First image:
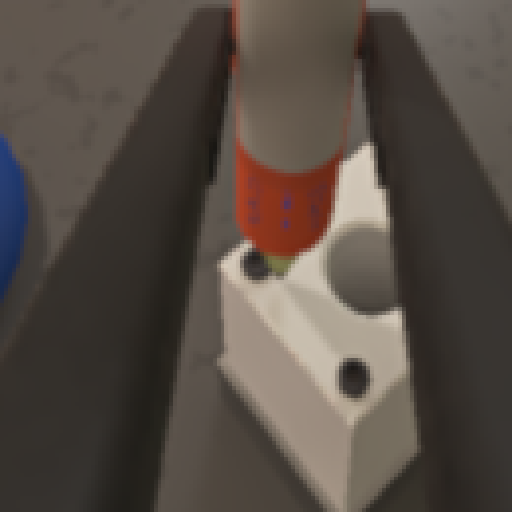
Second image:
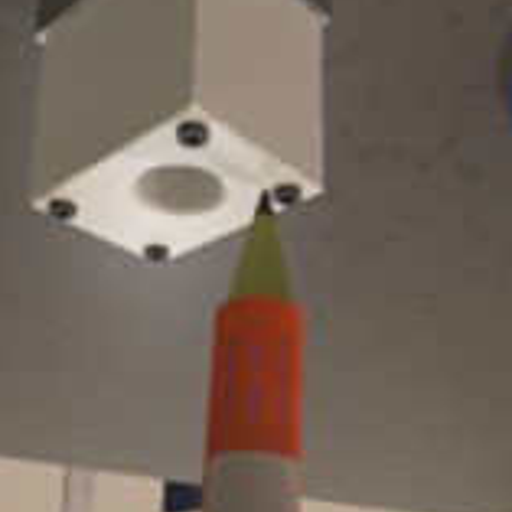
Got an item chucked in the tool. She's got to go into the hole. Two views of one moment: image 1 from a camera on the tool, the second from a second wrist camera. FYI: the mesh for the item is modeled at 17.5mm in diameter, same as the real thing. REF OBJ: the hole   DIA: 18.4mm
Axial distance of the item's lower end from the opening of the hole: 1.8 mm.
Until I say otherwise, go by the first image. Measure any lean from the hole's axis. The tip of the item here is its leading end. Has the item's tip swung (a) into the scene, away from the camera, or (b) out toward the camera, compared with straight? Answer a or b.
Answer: a
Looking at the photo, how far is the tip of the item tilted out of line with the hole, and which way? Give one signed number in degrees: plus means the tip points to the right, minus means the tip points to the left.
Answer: -2°
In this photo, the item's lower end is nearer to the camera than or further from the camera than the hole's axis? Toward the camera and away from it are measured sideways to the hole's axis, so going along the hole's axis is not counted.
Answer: nearer
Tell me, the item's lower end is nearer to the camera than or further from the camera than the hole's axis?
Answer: nearer
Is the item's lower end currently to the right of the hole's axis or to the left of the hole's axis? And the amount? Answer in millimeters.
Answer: 18.1 mm left
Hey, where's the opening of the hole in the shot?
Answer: [370, 266]
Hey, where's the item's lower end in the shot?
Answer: [279, 274]
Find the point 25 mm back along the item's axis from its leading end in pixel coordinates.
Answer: [283, 218]
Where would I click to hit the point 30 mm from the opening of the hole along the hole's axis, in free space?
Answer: [379, 182]
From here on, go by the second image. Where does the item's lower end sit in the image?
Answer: [265, 192]
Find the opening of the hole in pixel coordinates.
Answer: [179, 191]
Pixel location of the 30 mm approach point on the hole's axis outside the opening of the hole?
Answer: [174, 322]
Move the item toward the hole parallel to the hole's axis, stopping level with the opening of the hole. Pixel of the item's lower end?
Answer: [265, 184]
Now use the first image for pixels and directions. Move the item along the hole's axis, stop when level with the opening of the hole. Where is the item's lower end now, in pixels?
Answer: [279, 279]
